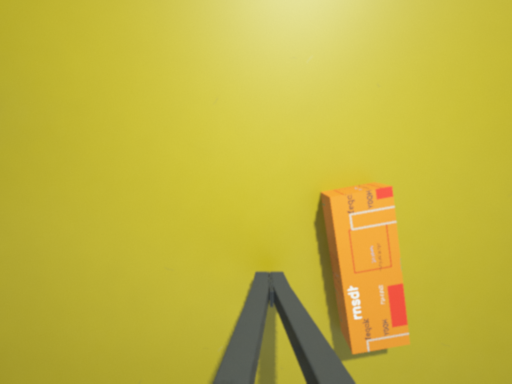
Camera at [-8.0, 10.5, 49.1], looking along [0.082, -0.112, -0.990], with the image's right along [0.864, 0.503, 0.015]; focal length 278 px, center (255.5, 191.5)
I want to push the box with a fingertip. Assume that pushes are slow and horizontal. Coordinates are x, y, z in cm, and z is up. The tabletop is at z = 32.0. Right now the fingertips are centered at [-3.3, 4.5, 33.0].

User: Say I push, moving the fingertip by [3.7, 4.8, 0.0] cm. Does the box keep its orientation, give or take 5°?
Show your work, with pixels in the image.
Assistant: The push goes from [269, 278] to [362, 243].
In the image, it goes mostly right.
The center of mass is at [364, 266].
The push's line passes above the center of mass.
Pushing right, above the center of mass, turns it clockwise.
Answer: No

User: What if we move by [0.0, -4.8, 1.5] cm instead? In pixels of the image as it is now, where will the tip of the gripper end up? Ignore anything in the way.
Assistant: [228, 358]

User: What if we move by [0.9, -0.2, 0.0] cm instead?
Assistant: [280, 289]
